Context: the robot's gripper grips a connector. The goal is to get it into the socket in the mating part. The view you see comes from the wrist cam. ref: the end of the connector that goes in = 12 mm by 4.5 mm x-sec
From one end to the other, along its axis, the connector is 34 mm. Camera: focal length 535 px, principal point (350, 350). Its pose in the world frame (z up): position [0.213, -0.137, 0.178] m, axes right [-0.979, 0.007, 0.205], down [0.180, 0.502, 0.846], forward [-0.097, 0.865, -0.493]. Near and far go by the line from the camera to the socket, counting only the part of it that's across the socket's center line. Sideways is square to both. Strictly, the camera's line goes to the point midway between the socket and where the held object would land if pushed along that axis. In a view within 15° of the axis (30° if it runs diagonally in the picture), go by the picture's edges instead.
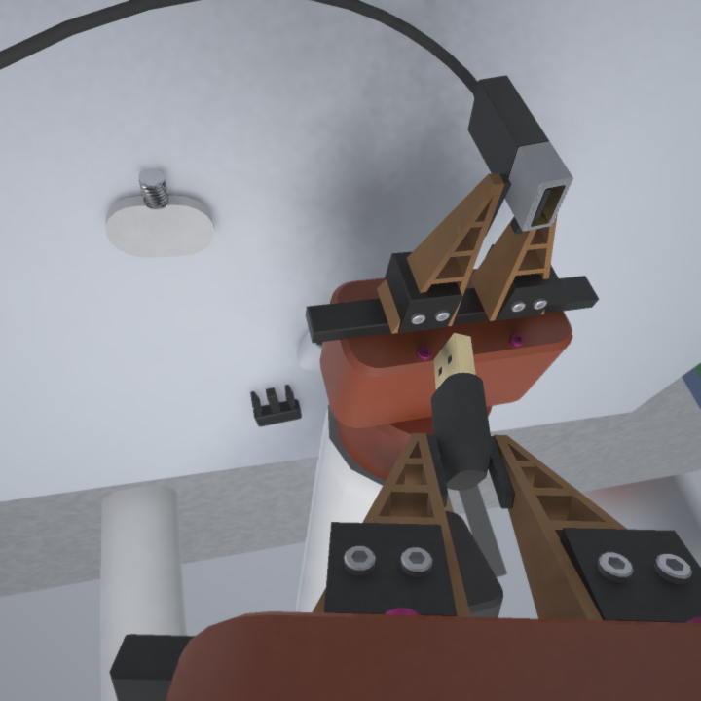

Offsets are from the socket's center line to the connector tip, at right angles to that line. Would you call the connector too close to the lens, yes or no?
No

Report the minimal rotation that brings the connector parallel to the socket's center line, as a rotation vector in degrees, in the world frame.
[-6, -15, 0]

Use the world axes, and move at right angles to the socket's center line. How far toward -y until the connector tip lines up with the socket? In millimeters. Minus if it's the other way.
+19.3

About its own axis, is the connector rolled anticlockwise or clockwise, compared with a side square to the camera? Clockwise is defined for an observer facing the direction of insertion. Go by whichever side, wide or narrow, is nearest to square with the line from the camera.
Clockwise

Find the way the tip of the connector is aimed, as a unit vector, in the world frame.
[-0.23, 0.11, -0.97]

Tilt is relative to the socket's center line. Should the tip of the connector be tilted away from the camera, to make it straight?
No

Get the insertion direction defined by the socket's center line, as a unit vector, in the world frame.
[0.03, 0.00, -1.00]

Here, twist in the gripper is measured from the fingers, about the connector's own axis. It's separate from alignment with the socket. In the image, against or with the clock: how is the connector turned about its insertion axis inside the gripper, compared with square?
with the clock

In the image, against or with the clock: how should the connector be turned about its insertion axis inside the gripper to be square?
against the clock

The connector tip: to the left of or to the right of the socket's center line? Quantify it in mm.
Left, 34.5 mm

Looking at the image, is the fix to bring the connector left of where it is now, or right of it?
The fix is to bring it right.

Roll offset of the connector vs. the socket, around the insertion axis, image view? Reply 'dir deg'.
cw 18

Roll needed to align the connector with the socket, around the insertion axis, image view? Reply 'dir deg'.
ccw 18

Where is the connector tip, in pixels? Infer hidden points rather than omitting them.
(451, 348)

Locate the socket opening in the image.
(547, 206)

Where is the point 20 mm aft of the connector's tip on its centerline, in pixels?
(459, 419)

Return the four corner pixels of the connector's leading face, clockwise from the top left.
(453, 332), (471, 335), (449, 363), (433, 359)

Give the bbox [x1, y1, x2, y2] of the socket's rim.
[529, 184, 566, 227]

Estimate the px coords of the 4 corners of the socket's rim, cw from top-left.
(545, 188), (566, 184), (549, 223), (529, 227)

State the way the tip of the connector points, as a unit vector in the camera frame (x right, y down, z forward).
[0.03, -0.81, 0.59]

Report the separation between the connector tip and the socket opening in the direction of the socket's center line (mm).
22.0 mm

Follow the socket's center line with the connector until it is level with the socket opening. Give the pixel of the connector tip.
(424, 279)

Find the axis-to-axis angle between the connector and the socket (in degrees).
16°
